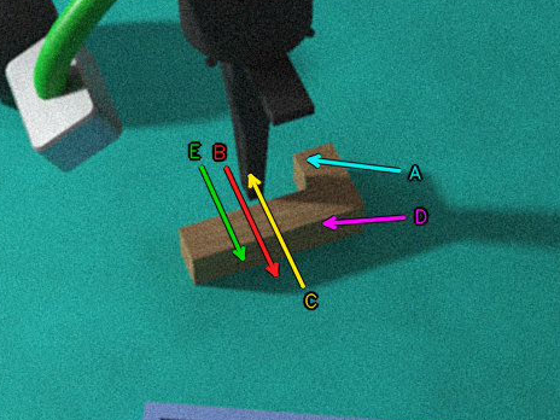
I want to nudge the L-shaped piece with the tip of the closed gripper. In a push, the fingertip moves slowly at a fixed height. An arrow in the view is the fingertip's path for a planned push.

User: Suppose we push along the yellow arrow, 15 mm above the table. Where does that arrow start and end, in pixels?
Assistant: From [303, 286] to [250, 175]

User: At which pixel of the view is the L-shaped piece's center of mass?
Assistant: [282, 219]

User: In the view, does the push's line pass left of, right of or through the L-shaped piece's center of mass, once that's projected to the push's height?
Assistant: Left of it

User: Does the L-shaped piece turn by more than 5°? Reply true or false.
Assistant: true
